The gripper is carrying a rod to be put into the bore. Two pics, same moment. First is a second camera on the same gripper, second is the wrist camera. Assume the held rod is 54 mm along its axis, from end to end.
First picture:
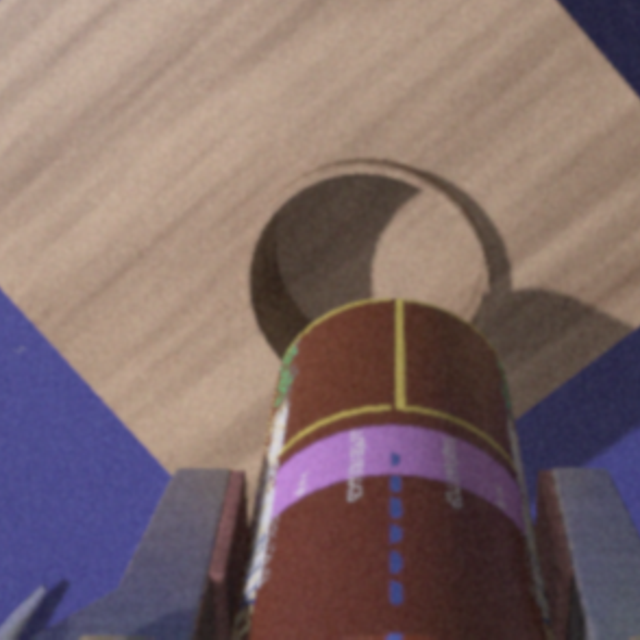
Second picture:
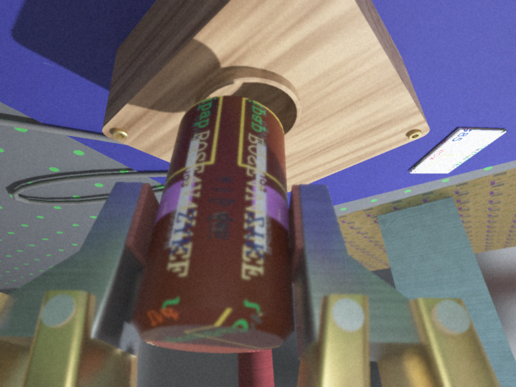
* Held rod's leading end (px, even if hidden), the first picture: (391, 391)
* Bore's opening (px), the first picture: (364, 287)
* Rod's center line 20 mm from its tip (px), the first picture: (391, 500)
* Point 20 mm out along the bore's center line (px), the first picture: (345, 342)
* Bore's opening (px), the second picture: (248, 119)
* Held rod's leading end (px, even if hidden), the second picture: (232, 135)
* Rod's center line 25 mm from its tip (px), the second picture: (225, 208)
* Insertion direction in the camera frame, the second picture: [-0.07, -0.90, 0.43]
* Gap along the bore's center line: 12.8 mm
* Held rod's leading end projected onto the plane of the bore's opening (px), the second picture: (230, 100)
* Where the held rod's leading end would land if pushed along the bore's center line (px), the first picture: (399, 352)
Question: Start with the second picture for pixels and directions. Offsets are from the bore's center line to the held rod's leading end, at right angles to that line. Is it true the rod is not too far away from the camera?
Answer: Yes
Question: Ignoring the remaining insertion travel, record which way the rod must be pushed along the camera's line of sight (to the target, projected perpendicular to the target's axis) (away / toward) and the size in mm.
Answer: Away, 9.2 mm
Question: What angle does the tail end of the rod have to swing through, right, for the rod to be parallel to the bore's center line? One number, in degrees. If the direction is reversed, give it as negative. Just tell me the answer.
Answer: 5
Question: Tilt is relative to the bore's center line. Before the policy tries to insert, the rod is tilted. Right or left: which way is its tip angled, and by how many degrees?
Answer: Right, 5 degrees
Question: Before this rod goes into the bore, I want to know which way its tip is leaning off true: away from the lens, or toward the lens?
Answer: Away from the lens
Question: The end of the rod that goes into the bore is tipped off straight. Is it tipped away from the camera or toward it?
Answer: away
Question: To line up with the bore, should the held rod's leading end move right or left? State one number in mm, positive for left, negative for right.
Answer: -5.1
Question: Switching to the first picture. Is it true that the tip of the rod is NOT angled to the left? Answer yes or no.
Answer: no
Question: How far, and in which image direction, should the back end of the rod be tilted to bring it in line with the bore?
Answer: 7° to the left
